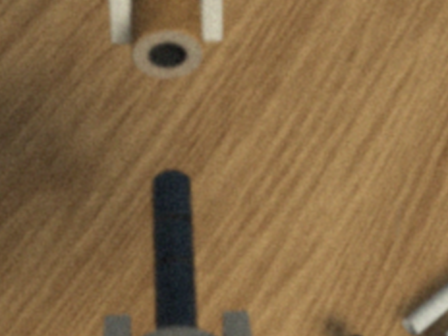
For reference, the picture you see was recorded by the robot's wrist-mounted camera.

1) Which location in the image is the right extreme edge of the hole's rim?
[187, 54]
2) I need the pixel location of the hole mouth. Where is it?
[167, 55]
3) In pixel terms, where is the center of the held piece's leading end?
[171, 176]
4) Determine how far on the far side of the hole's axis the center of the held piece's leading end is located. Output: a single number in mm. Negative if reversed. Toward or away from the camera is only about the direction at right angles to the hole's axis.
-2
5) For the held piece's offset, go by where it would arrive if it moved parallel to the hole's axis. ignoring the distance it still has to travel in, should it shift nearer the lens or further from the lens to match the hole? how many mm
further from the lens, 2 mm
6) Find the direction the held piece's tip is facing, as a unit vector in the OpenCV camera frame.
[-0.04, -0.83, 0.56]
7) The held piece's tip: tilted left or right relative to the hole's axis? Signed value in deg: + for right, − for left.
0
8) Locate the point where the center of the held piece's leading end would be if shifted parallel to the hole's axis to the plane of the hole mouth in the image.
[166, 48]
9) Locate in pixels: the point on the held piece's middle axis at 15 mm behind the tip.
[174, 257]
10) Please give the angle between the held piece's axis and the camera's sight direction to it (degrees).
55
